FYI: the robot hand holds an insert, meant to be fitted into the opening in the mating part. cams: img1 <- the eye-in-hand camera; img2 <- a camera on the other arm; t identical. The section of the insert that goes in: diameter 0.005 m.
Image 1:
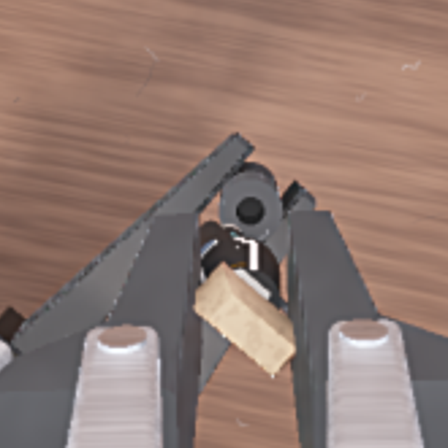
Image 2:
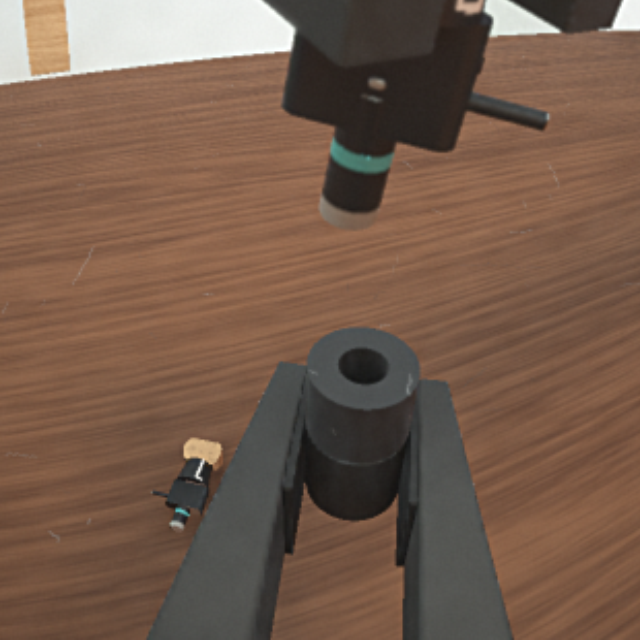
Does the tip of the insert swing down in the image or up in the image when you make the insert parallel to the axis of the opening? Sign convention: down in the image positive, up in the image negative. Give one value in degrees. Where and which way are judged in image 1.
4
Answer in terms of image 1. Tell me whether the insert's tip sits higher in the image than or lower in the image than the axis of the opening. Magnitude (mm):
0 mm
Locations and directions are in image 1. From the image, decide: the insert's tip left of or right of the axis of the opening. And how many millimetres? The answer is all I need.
4 mm left
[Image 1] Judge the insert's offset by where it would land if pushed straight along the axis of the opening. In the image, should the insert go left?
No
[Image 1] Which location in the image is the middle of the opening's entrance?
(250, 211)
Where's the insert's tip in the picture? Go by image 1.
(228, 238)
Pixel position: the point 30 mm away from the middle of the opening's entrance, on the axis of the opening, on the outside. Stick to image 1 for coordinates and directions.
(252, 249)
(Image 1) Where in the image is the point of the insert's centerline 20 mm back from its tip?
(238, 279)
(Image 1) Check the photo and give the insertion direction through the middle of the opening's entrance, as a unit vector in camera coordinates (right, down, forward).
[-0.02, -0.03, 1.00]
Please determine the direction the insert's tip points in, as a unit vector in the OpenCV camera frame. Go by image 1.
[-0.11, -0.10, 0.99]
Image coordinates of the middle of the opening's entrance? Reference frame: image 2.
(363, 365)
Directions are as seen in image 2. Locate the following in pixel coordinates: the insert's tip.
(347, 213)
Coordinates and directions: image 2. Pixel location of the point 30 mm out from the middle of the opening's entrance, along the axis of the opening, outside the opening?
(393, 109)
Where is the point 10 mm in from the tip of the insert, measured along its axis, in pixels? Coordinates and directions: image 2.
(372, 107)
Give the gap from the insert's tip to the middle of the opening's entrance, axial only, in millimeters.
21
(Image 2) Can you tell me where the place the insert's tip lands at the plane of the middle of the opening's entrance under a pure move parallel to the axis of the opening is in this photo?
(335, 381)
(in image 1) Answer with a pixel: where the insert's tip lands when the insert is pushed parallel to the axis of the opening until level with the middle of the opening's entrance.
(230, 213)
